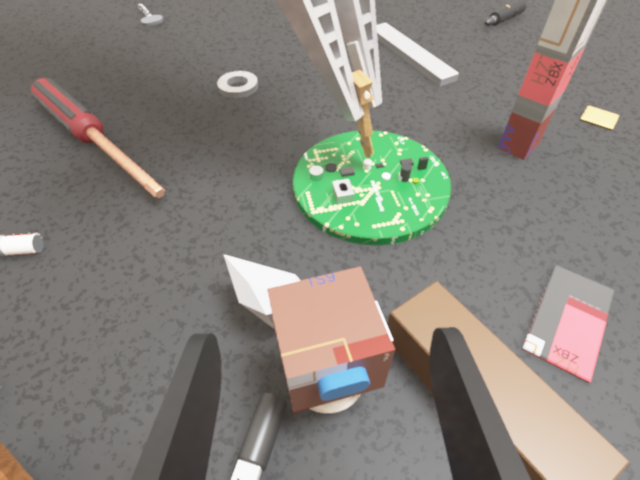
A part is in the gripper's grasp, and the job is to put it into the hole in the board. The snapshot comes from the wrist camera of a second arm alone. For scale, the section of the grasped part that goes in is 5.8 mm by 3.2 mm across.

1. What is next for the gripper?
Tilt the part's top 8° to the right and 2° away from the viewer, pivoting on its tip. Roll it 12° clockwise, as seen from its top. Move the part 12 mm to the left and 27 mm toward the viewer. Then slide it straight in.
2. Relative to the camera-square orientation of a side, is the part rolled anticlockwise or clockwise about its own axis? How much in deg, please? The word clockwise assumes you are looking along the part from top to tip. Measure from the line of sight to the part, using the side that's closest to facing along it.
Can't tell exactly from this view: probably between 2° anticlockwise and 34° anticlockwise. I'd look again from closer, or from another side.
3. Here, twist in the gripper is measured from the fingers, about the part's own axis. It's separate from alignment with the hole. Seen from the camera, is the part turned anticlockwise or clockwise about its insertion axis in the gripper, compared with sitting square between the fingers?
Clockwise
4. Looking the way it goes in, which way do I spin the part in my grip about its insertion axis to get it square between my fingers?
Counterclockwise
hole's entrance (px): [343, 187]
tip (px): [367, 155]
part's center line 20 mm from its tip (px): [364, 126]
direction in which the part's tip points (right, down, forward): [0.16, 0.61, 0.78]
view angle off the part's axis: 49°
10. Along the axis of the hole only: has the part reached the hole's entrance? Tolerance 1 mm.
yes
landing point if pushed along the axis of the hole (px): [367, 155]
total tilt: 9°
